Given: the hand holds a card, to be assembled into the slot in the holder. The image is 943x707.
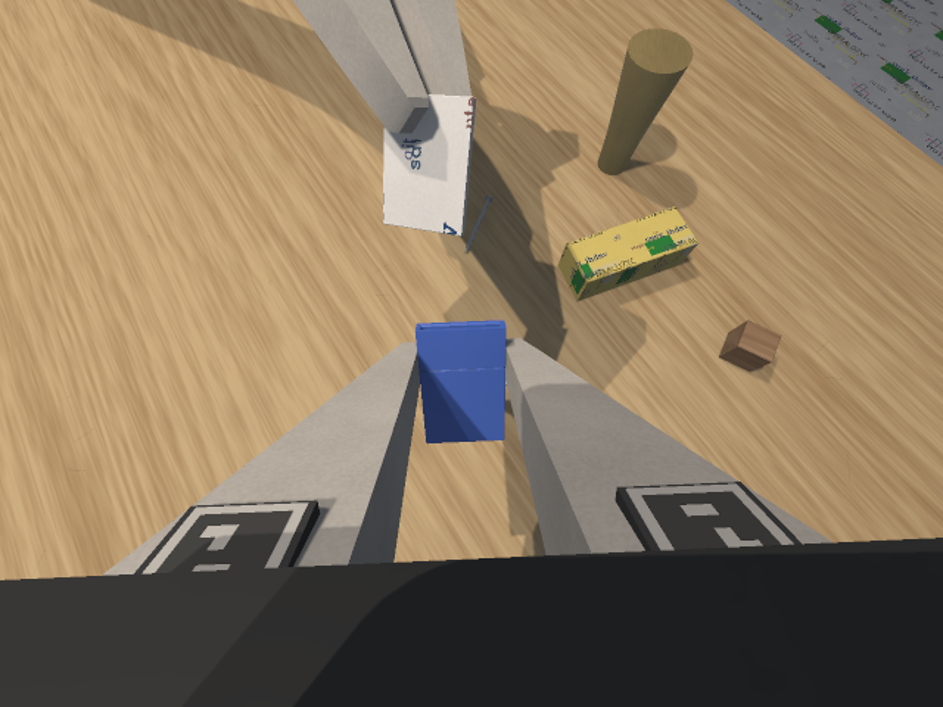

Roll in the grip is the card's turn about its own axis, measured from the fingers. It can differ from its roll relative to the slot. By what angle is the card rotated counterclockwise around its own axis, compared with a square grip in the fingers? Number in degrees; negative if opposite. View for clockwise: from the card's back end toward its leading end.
27.1

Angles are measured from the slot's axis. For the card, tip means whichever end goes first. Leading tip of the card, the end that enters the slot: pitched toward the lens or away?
Toward the lens

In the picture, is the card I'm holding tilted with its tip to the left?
Yes

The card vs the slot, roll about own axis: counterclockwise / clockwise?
Clockwise
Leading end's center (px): (422, 229)
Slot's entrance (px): (460, 325)
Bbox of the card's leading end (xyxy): [382, 223, 464, 236]
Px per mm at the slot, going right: 3.2
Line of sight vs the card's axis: 81.8°
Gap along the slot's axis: 29.7 mm
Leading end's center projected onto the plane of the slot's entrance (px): (430, 327)
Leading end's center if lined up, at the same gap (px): (456, 228)
